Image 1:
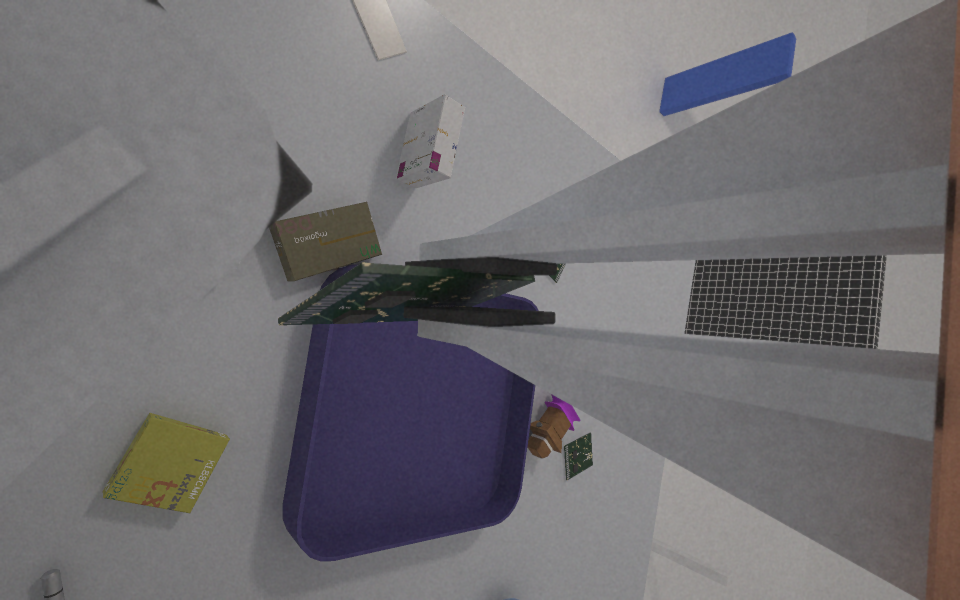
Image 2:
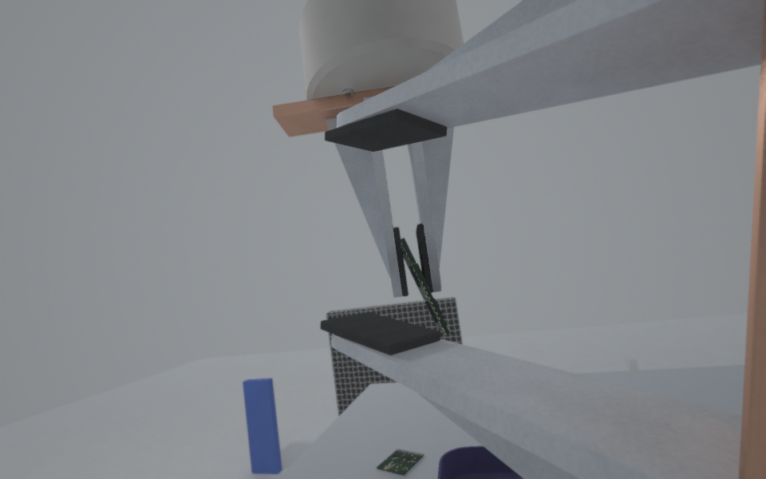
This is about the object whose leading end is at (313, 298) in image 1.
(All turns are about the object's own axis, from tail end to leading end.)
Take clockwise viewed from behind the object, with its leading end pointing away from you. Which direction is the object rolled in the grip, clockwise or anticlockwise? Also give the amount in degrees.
clockwise, 17°
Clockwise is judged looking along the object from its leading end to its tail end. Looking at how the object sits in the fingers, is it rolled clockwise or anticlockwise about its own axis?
anticlockwise
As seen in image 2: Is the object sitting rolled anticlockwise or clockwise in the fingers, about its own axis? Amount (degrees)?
anticlockwise, 17°
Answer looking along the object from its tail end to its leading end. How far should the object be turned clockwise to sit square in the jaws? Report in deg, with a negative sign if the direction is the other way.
-17
